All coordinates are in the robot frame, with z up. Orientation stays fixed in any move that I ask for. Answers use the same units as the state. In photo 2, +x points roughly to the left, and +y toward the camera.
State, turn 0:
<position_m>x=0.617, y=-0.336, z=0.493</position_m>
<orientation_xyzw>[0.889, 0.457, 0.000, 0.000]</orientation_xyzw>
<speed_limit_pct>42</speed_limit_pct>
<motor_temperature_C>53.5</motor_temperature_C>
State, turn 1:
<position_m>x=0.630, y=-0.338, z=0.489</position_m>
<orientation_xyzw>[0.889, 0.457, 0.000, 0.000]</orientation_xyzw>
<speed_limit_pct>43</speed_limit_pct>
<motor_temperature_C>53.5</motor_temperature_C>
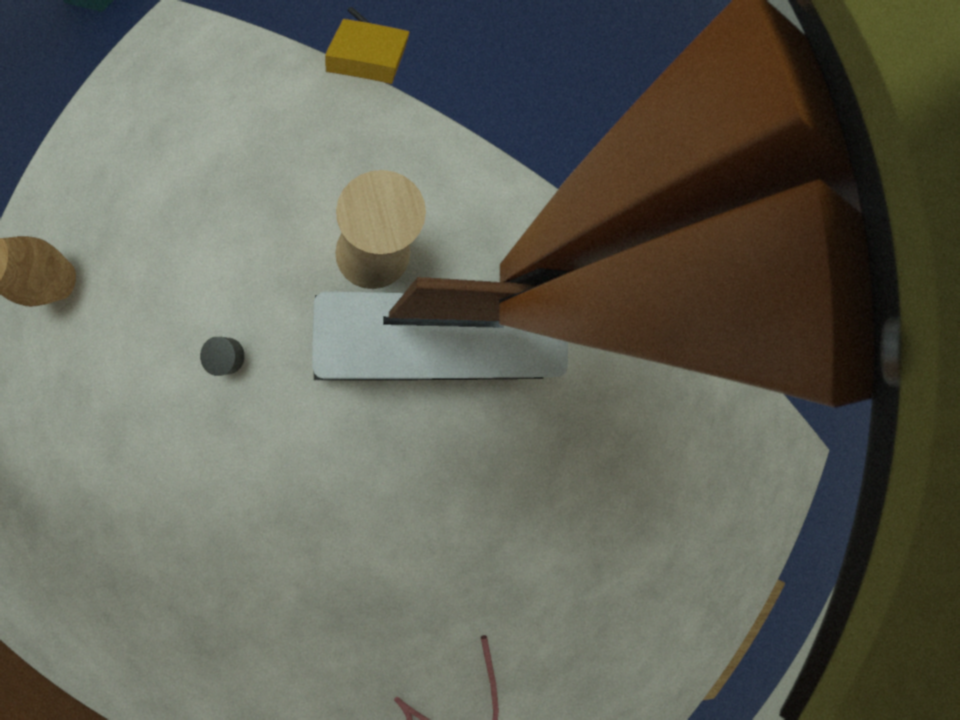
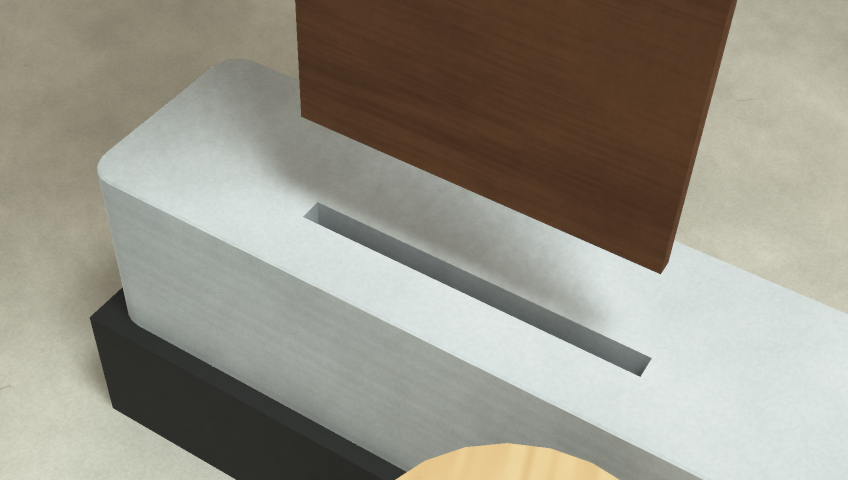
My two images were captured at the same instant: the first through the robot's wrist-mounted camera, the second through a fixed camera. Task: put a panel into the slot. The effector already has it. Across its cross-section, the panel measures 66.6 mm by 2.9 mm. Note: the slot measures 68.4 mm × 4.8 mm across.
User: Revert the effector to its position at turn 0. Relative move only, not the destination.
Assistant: x=-0.013, y=0.002, z=0.004
